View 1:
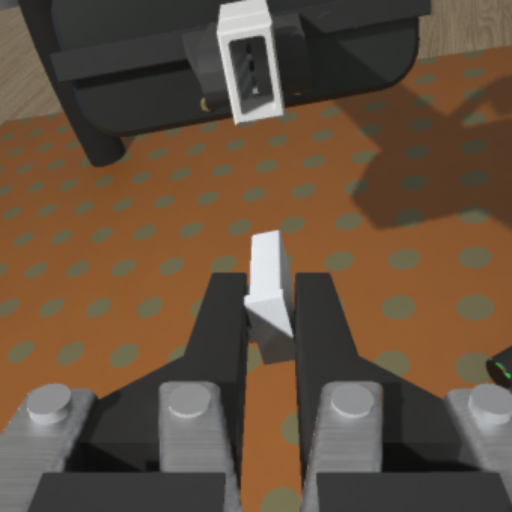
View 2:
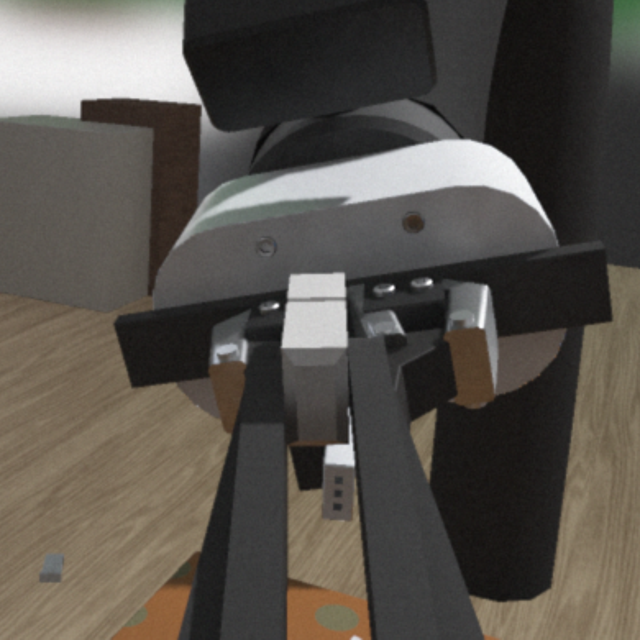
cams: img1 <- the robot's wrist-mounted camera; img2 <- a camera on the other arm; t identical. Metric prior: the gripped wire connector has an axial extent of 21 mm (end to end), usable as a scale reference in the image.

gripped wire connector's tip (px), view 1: (272, 257)
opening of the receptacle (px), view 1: (252, 76)
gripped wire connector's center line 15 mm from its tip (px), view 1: (272, 307)
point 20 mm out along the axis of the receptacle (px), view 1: (257, 121)
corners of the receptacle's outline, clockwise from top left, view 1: (227, 41), (264, 34), (276, 110), (241, 116)
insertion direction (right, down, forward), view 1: [-0.05, -0.57, 0.82]
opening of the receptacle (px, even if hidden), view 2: (318, 315)
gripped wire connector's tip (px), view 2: (338, 493)
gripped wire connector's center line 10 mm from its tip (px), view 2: (340, 459)
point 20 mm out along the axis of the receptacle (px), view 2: (320, 268)
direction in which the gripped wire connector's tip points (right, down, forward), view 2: [-0.13, 0.33, -0.93]
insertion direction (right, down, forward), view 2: [-0.08, 0.32, -0.94]
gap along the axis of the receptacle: 0.3 mm
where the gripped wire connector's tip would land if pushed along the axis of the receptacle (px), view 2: (338, 494)
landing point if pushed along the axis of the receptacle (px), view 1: (272, 256)
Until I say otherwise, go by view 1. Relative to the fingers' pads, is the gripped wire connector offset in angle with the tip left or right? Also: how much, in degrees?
0 degrees
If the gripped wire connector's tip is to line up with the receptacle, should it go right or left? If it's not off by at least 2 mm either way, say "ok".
ok
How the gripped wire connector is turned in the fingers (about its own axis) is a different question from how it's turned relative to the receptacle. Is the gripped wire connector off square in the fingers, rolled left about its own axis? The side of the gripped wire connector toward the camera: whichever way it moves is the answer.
yes
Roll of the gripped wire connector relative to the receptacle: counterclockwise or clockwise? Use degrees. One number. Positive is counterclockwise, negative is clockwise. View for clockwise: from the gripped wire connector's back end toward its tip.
4
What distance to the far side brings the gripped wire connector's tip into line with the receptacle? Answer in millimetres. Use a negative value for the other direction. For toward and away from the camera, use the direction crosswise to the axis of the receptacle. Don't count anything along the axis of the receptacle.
-31.1
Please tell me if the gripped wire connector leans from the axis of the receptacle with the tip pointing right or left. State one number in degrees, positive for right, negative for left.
3
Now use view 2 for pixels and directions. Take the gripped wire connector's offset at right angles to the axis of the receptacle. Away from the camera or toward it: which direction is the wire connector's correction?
Toward the camera.
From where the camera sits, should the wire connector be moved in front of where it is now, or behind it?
in front
